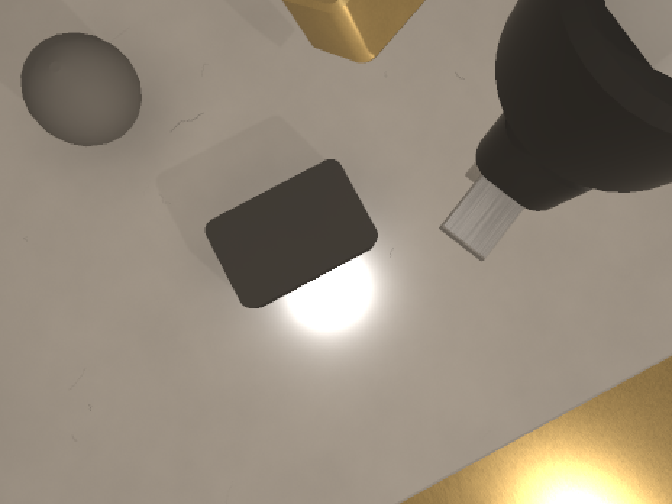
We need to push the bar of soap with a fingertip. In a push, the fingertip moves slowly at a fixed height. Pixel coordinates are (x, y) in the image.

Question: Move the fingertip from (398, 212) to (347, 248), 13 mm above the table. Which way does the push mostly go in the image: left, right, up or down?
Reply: left

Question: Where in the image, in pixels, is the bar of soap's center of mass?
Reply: (293, 235)

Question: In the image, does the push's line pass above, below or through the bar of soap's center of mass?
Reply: Below it

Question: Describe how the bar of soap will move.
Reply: It slides, and turns clockwise by about 15° (seen from above).
